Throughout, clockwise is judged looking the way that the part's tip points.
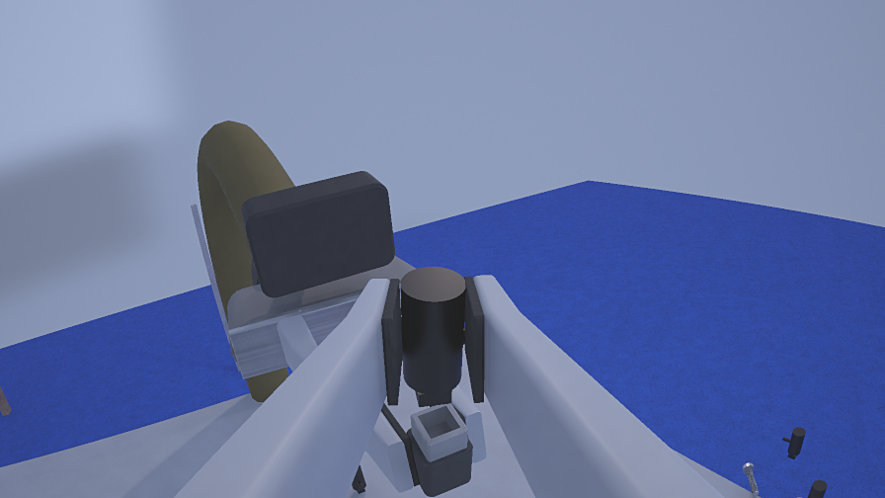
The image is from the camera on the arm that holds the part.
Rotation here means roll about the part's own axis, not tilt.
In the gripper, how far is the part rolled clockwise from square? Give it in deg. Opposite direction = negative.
-9.5
